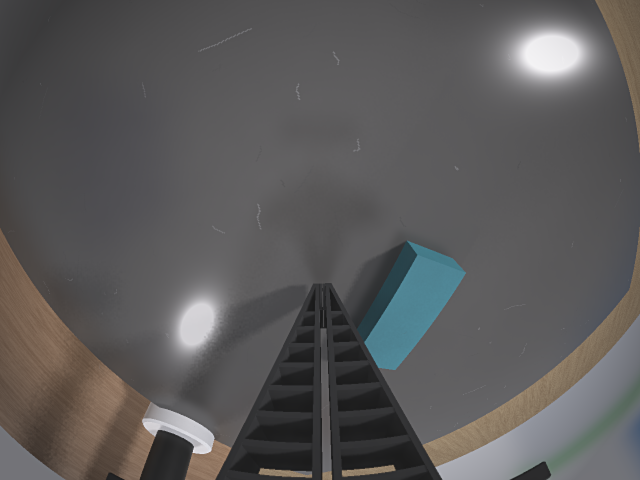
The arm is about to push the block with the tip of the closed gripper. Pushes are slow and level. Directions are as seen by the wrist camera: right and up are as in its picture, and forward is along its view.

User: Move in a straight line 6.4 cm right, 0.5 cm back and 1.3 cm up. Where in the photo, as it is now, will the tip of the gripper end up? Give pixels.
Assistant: (449, 264)

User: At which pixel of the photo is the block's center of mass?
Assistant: (402, 314)

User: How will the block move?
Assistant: It slides, and turns clockwise by about 35° (seen from above).
